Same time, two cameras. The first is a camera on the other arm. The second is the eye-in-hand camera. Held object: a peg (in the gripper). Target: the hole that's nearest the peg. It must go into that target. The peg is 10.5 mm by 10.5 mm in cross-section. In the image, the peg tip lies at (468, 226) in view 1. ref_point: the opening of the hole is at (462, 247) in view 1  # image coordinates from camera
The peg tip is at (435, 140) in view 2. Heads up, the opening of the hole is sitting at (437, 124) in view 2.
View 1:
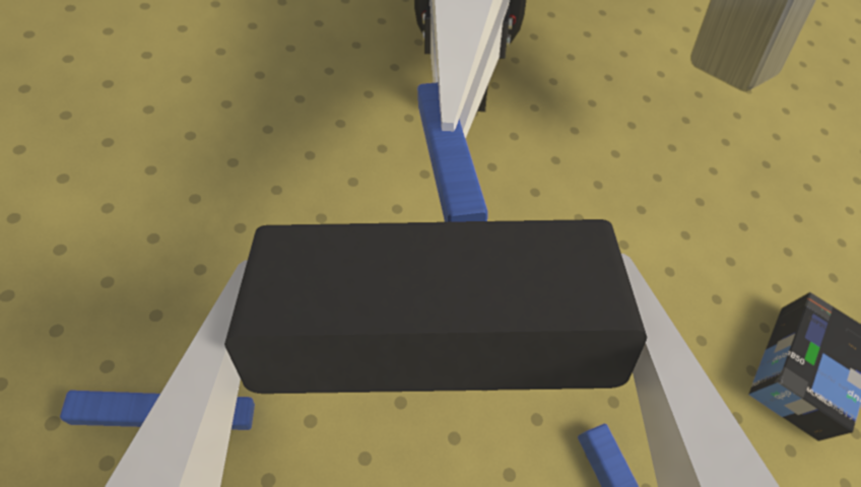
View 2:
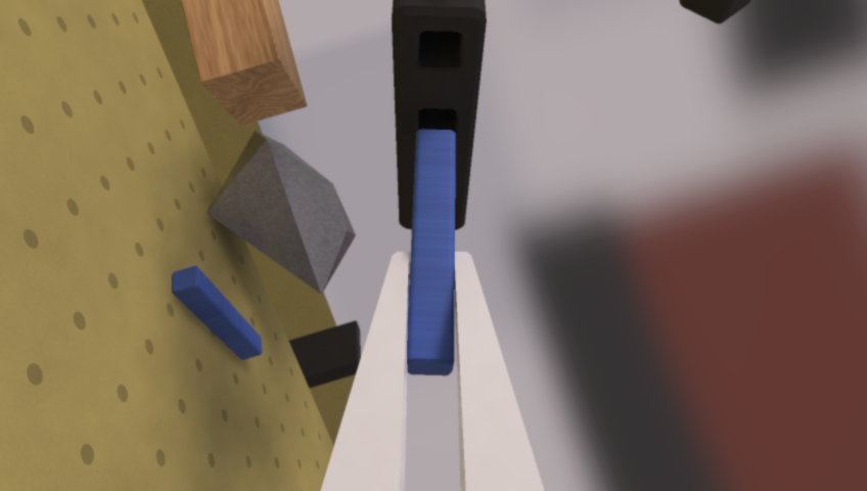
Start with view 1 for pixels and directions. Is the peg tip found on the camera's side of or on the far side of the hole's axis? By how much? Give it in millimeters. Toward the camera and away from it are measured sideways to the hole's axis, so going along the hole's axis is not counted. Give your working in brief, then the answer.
View 1: tip at (468, 226), hole at (462, 247)
View 2: tip at (435, 140), hole at (437, 124)
Let g be the gap along the axis, d the offset away from view 1's camera, and s the offset to the right in view 1
s ≈ 1.7 mm
In view 1 it looks 5.4 mm out along the axis: 0.73 g - 0.68 d + 0.01 s = 5.4
In view 2 it looks -0.6 mm across the axis (right is positive): -1.0 d + 0.1 s = -0.6
Solving: g = 8.1 mm, d = 0.8 mm
So: 0.8 mm to the far side
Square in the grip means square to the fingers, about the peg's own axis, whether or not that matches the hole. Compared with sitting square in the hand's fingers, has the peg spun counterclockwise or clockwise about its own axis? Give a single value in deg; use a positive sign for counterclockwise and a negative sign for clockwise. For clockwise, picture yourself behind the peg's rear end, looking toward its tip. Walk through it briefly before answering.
Across its tip, its midline runs from (451, 228) to (485, 224)
Square in the fingers, that would run from (451, 228) to (485, 225)
So it's rolled about 2° clockwise
So: -2
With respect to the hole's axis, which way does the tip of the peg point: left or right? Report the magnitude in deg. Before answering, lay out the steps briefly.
Tip at (468, 226)
50 mm back along its center line: (439, 118)
If it were straight, that would be at (459, 115)
The difference has a component of 20.8 px left
At about 3.14 px/mm, that's 20.8 / 3.14 = 6.6 mm
Its rear end leans asin(6.6 / 50) = 8° that way, so its tip points right
So: 8 degrees right
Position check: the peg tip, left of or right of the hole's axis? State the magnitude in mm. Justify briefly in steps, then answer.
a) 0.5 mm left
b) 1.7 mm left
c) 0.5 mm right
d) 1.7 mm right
Tip at (468, 226), hole at (462, 247)
Gap along the axis ≈ 8.1 mm
Pushed straight in, it lands at (469, 249)
Its miss has a component of 6.9 px right
Scale that way ≈ 3.99 px/mm
Offset = 6.9 / 3.99 = 1.7 mm
So: d
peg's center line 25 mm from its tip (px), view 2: (433, 219)
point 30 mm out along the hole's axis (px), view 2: (437, 206)
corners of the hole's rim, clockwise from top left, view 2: (418, 109), (457, 110), (455, 139), (418, 138)
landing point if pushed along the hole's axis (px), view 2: (435, 120)
